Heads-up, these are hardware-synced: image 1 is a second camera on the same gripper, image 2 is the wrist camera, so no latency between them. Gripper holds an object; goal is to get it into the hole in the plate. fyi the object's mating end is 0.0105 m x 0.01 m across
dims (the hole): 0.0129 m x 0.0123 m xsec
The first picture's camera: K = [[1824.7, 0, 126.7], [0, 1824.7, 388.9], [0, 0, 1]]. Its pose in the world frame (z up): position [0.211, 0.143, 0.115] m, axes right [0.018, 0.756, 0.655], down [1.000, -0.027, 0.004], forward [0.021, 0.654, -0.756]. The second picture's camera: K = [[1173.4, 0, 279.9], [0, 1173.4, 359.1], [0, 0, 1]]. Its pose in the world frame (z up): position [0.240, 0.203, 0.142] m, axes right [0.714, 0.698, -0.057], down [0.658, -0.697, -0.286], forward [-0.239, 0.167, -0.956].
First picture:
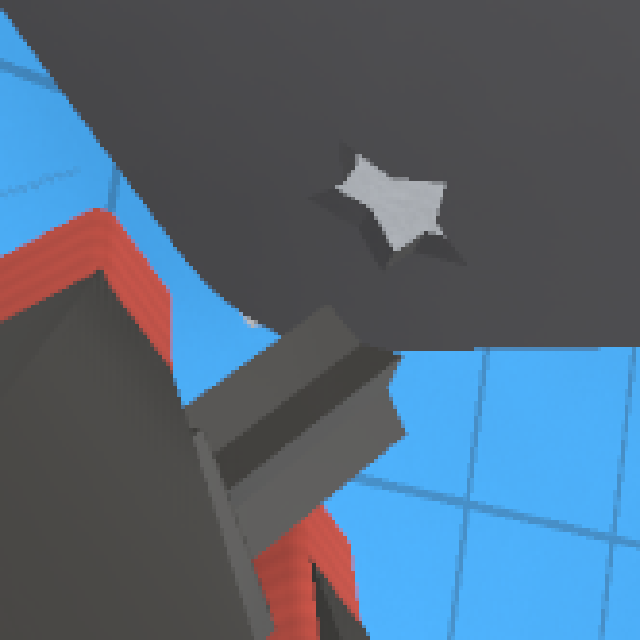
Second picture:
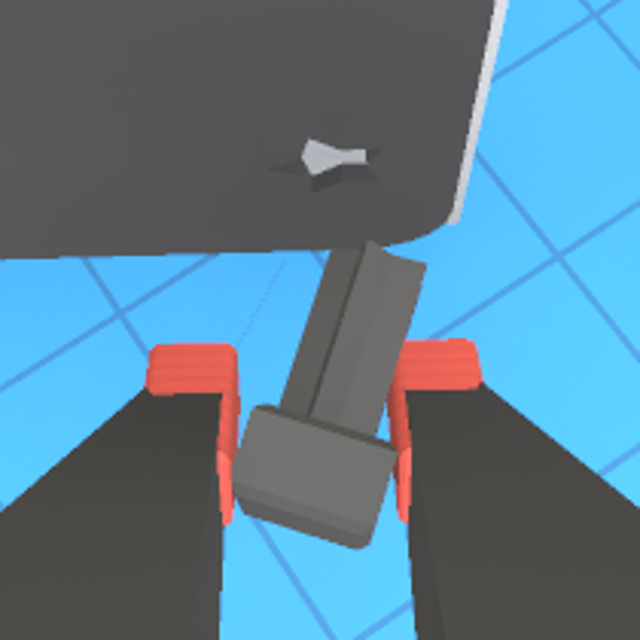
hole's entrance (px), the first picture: [387, 213]
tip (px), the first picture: [351, 375]
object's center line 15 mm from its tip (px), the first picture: [210, 483]
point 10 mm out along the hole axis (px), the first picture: [319, 313]
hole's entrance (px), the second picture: [330, 166]
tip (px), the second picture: [382, 262]
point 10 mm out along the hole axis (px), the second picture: [332, 255]
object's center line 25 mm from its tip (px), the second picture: [308, 495]
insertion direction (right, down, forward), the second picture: [-0.01, -0.96, 0.29]
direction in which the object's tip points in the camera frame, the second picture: [0.31, -0.92, 0.25]
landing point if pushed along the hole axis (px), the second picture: [379, 164]
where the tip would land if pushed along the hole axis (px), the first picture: [423, 265]
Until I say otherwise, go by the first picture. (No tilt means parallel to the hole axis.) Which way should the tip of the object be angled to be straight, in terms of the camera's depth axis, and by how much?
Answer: Toward the camera, 11°
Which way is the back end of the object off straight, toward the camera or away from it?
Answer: Toward the camera, by 11°.
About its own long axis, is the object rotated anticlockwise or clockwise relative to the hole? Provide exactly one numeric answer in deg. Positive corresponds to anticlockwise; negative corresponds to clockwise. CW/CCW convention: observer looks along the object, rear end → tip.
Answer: -1
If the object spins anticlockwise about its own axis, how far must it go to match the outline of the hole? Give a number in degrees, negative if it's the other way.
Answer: 1
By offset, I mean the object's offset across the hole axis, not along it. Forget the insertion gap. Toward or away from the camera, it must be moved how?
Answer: Toward the camera
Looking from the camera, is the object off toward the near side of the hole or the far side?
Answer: Far side
